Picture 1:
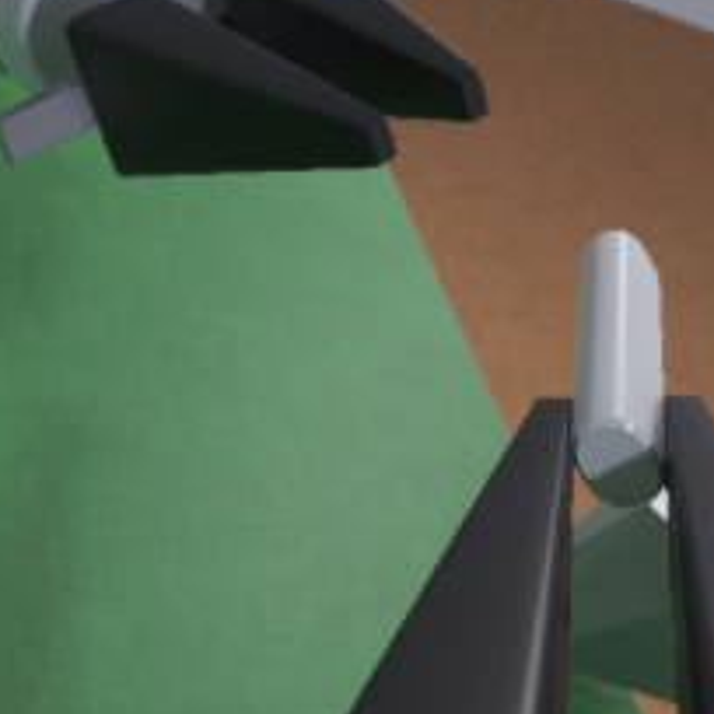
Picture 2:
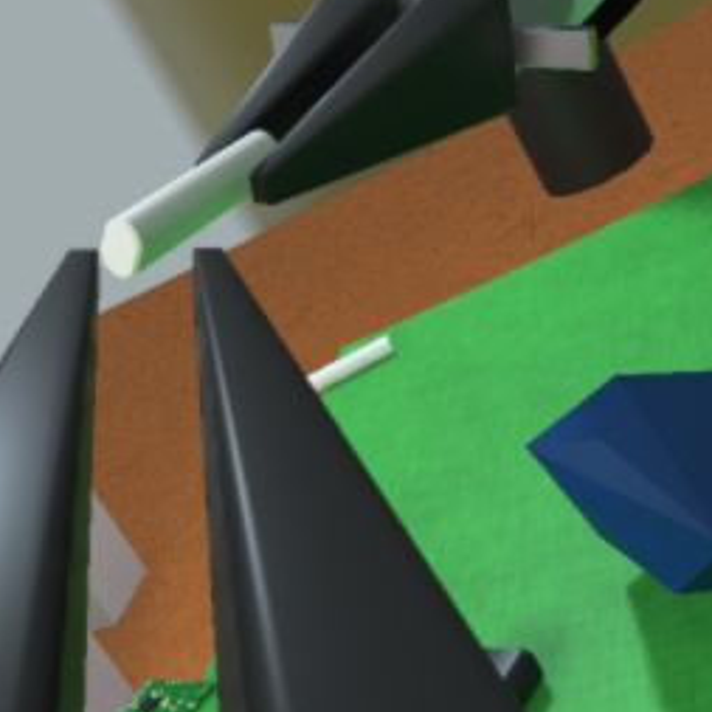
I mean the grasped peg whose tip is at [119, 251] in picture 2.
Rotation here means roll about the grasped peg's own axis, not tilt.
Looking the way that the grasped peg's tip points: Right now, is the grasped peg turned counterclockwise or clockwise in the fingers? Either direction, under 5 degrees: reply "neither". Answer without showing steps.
Counterclockwise

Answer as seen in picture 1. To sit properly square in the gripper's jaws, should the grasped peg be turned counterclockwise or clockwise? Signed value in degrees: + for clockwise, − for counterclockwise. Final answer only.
+26

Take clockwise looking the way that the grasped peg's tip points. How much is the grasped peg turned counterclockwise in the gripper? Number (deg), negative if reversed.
+26
